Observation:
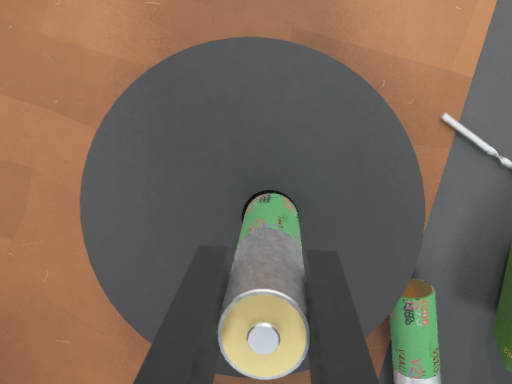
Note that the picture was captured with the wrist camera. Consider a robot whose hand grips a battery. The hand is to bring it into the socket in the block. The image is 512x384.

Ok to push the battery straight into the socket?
Yes. It's lined up and straight, so guide it straight in.

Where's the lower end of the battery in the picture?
[271, 219]

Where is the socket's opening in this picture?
[270, 218]

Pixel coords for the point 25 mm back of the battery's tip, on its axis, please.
[269, 249]

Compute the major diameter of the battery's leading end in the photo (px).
54

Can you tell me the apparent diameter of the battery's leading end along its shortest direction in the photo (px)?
52

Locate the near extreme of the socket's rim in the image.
[272, 190]

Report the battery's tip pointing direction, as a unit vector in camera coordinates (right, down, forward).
[0.06, -0.07, 1.00]

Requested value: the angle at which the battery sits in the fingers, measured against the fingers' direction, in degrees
1

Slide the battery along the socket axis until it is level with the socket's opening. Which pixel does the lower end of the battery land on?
[271, 217]

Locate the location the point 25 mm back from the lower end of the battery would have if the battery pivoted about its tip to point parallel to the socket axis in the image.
[269, 248]

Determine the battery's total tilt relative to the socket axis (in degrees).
1
